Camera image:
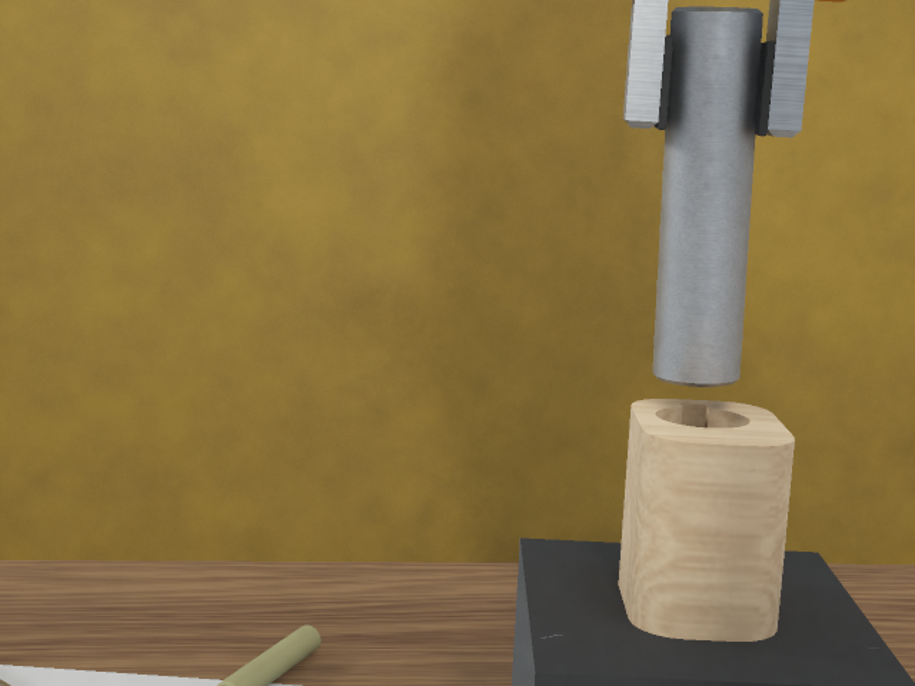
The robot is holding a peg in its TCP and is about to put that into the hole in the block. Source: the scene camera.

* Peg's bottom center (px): (695, 378)
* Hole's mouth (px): (702, 417)
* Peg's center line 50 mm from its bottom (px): (707, 183)
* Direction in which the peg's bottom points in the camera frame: [-0.03, 0.98, 0.19]
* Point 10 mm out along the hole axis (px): (705, 377)
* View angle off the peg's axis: 79°
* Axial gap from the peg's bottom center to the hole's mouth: 6.4 mm
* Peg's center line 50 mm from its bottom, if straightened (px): (711, 183)
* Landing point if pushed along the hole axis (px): (693, 403)
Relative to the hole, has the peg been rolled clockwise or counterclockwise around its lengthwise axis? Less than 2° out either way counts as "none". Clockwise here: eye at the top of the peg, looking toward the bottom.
Clockwise
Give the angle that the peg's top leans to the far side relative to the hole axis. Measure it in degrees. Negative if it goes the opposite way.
-1
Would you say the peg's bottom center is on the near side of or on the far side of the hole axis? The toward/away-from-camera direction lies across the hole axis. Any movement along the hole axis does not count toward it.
Far side
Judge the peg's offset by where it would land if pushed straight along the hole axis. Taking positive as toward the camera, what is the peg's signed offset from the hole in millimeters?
-16.2 mm
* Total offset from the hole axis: 16.4 mm
